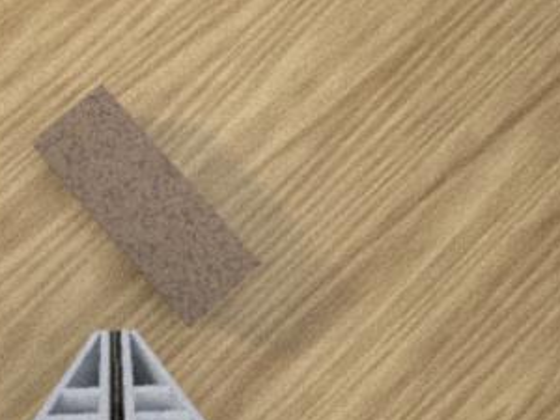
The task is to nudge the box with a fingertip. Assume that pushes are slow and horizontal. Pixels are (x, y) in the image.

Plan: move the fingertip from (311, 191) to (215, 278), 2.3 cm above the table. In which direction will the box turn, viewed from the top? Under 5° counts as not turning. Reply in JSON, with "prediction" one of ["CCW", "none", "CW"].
{"prediction": "CW"}
